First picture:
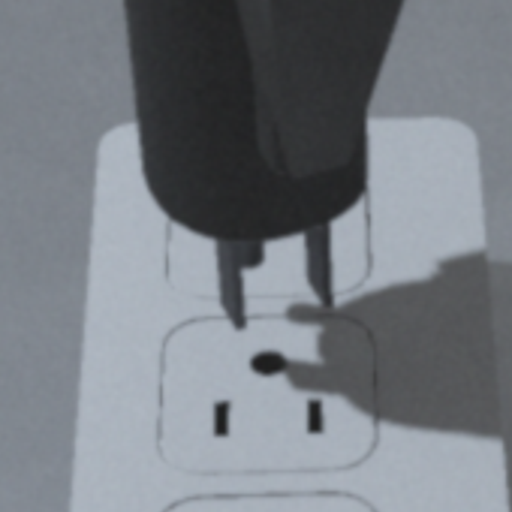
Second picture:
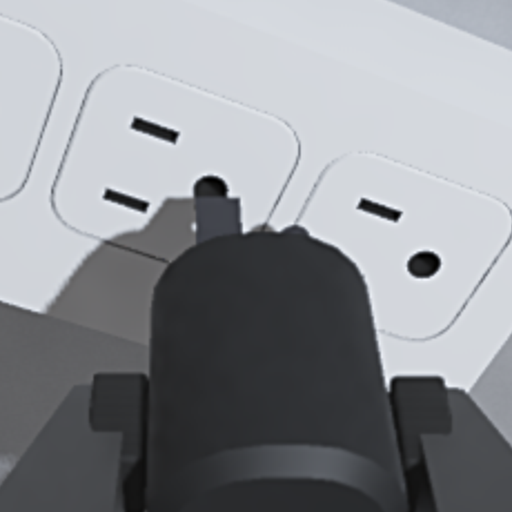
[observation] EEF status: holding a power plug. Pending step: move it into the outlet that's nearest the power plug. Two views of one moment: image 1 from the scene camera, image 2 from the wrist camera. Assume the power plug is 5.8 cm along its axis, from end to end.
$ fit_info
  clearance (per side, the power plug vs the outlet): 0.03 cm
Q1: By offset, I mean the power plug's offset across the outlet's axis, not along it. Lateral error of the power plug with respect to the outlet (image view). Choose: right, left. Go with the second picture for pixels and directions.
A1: Right
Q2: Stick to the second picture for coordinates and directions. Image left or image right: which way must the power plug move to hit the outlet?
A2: Image left
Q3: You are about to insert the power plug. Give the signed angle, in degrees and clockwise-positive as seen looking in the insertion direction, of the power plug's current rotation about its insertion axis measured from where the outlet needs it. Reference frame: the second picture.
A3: -21.5°
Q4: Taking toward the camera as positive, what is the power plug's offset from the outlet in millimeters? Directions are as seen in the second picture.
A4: -4.2 mm
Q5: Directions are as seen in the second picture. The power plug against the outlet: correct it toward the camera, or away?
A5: toward the camera
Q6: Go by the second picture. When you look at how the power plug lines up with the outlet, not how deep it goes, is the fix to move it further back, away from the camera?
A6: No
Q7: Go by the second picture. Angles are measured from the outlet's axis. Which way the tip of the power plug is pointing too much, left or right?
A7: It points too much to the left.
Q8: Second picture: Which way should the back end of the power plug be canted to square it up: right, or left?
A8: It should be canted left.
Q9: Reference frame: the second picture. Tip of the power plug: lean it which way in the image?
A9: Right
